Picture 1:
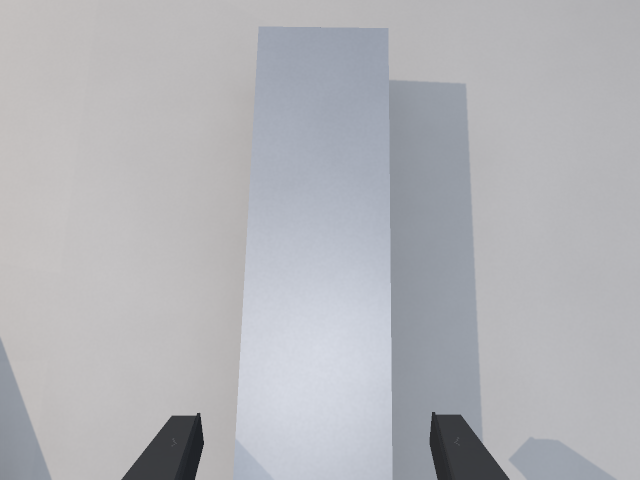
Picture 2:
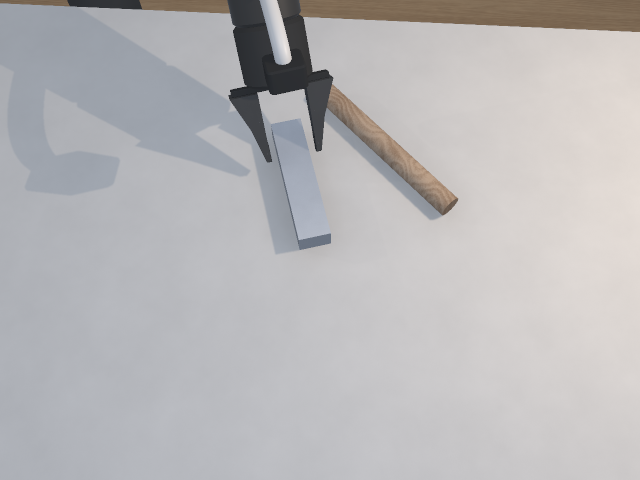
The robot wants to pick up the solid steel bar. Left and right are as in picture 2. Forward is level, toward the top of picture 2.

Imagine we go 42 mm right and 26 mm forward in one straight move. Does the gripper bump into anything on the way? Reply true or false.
true
